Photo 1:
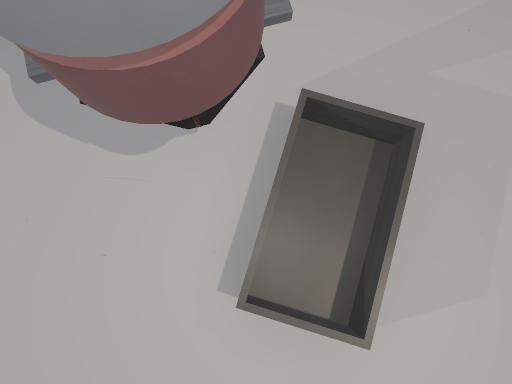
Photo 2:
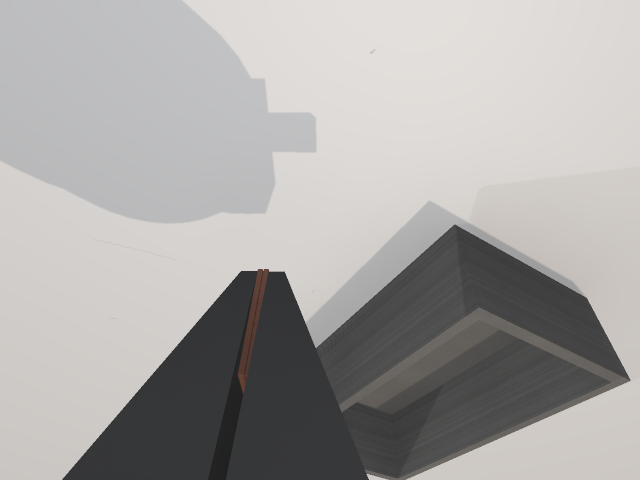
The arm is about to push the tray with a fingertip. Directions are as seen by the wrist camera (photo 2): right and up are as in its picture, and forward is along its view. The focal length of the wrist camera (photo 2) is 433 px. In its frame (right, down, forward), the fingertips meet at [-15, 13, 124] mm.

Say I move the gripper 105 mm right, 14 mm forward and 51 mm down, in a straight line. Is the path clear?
Yes

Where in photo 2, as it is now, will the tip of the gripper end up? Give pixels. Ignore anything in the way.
[601, 439]

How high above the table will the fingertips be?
51 mm
